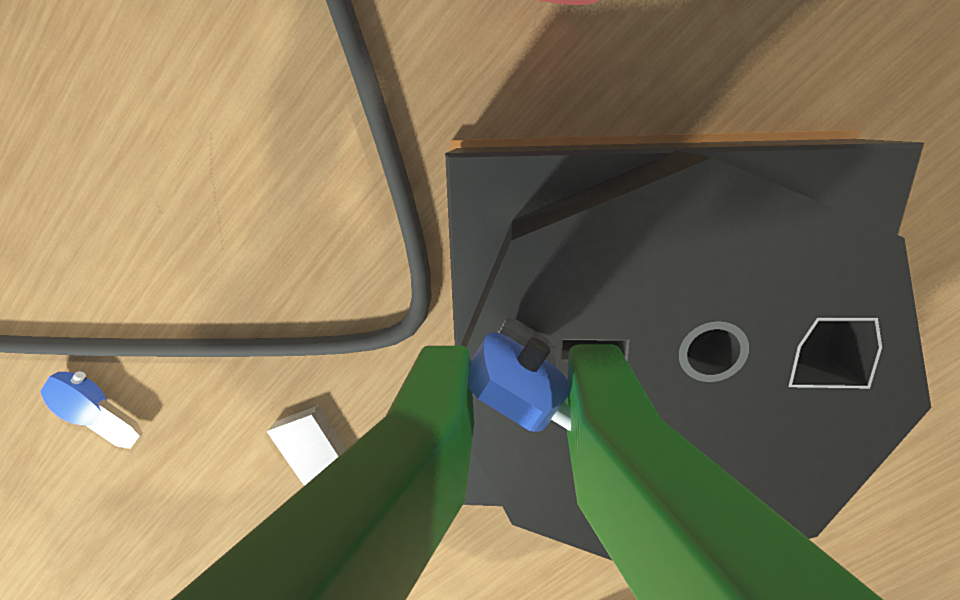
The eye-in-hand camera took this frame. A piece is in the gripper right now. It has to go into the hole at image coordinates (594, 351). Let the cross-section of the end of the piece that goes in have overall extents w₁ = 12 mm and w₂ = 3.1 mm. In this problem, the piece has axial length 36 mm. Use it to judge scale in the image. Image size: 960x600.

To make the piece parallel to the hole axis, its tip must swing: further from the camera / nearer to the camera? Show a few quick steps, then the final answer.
If it were straight, the piece would be seen about 25° from end-on
It's seen about 17° from end-on
Its back end leans 25 - 17 = 8° nearer to the camera, so its tip points further from the camera
Answer: nearer
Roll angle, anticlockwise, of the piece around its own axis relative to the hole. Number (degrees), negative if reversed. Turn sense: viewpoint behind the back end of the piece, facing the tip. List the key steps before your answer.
Across its tip, its midline runs from [514, 323] to [544, 342]
Matched to the hole, that would run from [511, 332] to [547, 333]
So it's rolled about 30° clockwise
Answer: -30
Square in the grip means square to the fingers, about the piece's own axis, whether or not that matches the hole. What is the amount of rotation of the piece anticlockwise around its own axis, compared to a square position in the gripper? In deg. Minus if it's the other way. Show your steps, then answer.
Across its tip, its midline runs from [514, 323] to [544, 342]
Square in the fingers, that would run from [511, 332] to [547, 333]
So it's rolled about 32° clockwise
Answer: -32
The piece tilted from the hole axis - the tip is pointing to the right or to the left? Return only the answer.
right
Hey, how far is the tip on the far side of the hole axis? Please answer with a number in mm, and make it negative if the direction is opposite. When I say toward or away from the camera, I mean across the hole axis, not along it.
-7.4
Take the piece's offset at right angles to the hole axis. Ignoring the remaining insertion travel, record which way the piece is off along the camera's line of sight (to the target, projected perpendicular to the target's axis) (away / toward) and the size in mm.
Toward, 7.4 mm
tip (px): [529, 332]
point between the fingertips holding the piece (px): [519, 389]
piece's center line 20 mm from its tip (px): [520, 365]
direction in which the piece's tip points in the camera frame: [0.18, -0.22, 0.96]
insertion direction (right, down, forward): [0.07, -0.35, 0.93]
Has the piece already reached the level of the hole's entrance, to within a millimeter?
yes
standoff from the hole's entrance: 0.8 mm
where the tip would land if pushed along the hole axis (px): [529, 331]
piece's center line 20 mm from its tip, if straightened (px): [532, 380]
